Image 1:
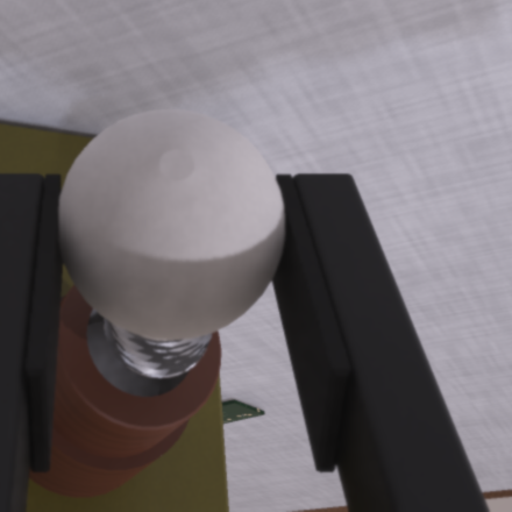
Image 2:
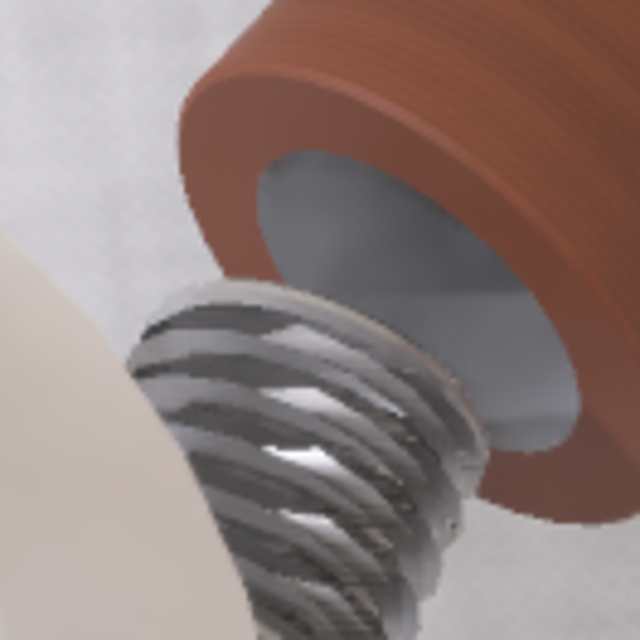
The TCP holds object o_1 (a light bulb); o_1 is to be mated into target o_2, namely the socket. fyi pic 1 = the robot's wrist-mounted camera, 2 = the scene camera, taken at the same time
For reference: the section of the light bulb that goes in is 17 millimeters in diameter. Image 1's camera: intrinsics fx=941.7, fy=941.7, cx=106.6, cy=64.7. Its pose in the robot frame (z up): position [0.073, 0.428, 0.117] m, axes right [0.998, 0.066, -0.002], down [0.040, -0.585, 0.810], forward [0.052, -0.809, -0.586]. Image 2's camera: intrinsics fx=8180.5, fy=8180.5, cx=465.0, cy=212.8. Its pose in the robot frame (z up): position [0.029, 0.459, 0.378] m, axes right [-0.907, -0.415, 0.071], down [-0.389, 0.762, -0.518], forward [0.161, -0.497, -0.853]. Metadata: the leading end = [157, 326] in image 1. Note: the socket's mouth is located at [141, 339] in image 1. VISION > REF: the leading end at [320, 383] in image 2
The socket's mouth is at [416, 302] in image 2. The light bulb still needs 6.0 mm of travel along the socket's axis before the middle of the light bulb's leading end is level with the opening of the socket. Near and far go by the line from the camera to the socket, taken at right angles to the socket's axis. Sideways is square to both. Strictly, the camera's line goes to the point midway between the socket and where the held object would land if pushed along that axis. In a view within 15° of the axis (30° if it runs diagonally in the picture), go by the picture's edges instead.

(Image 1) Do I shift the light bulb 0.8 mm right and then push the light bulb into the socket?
Not yet. That move goes the wrong way. Swing the light bulb's rear end 16 degrees right, pivoting on its leading end. Move the light bulb 0.8 mm left. Then push it straight in.
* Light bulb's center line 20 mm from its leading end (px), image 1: [164, 272]
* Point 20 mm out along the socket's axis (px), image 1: [183, 292]
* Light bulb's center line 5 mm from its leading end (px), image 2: [279, 474]
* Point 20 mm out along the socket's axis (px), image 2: [140, 608]
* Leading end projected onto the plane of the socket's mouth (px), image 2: [402, 293]
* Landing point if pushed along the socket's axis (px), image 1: [145, 339]
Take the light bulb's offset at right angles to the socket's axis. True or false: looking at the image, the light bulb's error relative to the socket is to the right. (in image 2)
False
